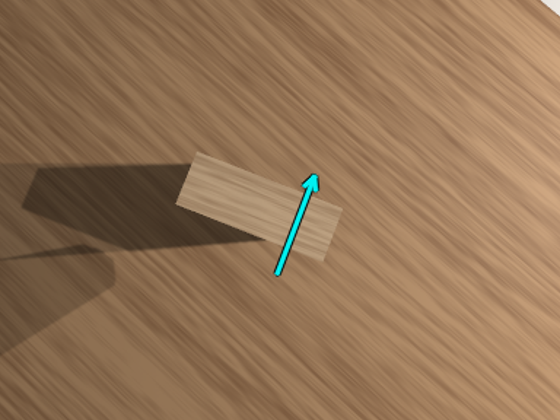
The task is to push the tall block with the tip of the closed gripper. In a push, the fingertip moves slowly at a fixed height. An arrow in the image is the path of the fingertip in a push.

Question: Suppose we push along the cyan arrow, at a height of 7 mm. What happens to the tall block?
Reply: It slides, and turns counterclockwise by about 50° (seen from above).
